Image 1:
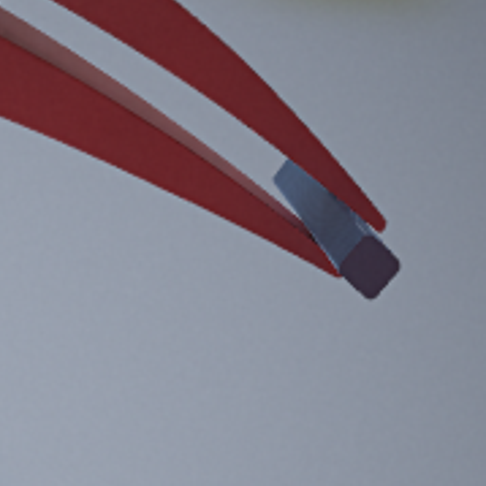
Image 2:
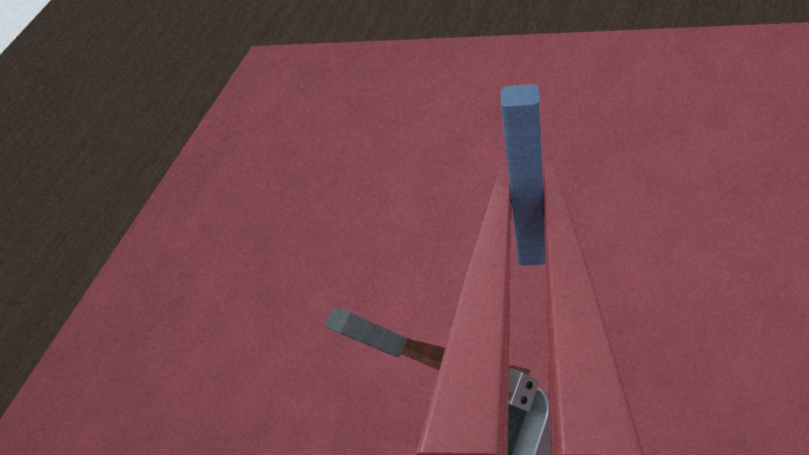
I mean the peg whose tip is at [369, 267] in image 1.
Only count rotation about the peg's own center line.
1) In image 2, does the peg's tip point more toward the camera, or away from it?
Away
